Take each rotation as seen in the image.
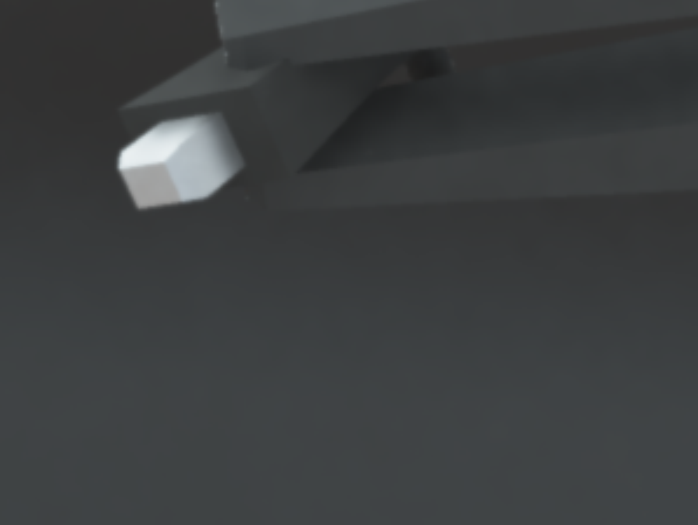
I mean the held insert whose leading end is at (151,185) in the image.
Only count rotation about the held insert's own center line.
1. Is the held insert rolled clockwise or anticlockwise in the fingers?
anticlockwise
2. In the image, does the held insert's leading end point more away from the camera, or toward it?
toward
